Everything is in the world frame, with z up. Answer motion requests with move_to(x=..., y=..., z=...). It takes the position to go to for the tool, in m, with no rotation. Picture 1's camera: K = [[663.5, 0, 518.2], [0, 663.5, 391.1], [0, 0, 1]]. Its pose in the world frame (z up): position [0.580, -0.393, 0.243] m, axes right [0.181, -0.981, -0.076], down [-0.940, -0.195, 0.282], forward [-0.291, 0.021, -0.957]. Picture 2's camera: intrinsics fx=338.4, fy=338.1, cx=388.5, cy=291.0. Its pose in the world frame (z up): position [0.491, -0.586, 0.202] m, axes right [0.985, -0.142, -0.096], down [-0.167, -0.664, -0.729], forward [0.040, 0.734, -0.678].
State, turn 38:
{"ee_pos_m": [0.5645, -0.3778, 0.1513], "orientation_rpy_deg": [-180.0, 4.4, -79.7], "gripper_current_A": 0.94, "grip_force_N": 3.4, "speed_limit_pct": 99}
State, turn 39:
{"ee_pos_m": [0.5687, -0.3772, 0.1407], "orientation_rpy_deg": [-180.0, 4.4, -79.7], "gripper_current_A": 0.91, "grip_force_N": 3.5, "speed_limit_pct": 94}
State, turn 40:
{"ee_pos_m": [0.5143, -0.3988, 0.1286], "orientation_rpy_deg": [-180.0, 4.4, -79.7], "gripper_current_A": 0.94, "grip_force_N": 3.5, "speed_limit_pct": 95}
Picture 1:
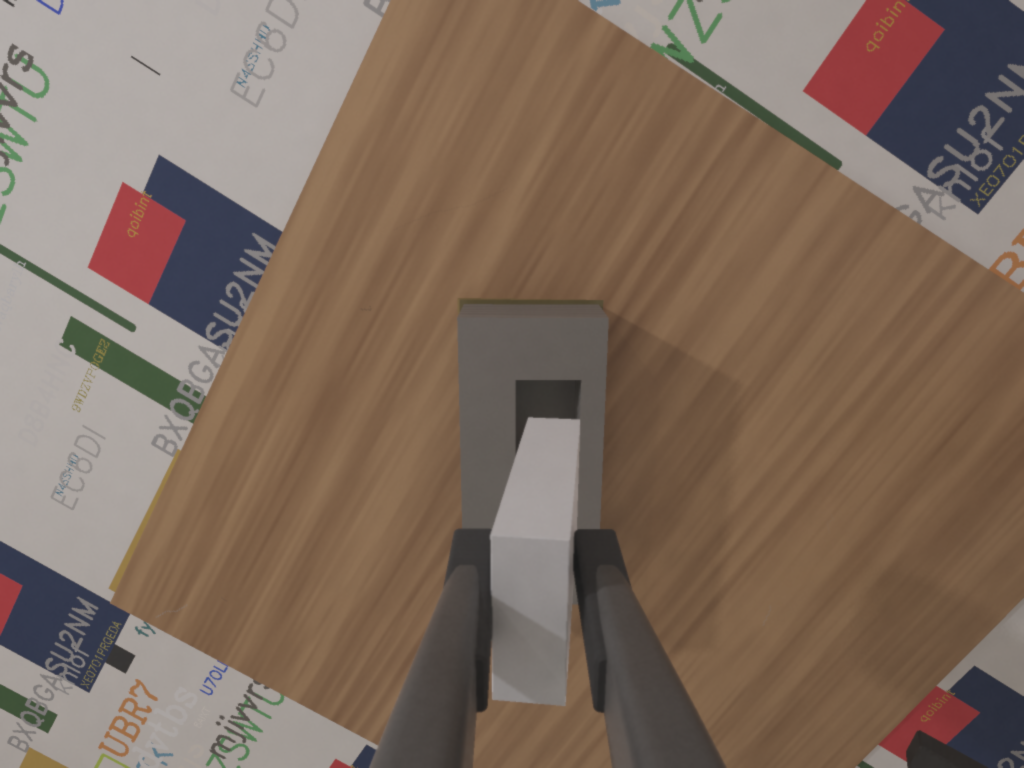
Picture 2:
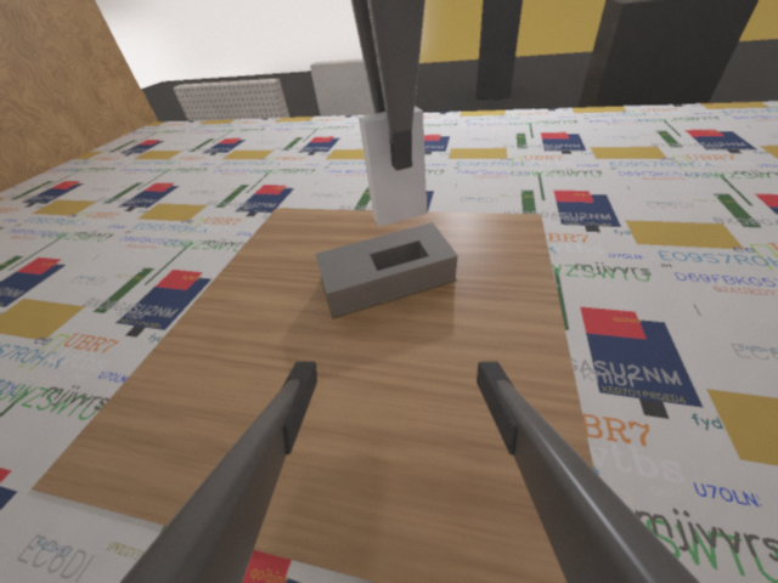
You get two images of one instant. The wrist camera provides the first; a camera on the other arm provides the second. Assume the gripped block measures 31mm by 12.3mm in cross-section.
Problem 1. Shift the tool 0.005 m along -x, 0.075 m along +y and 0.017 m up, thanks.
move_to(x=0.5093, y=-0.3238, z=0.1456)
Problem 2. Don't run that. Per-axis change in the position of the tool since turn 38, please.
[-0.0502, -0.0210, -0.0227]
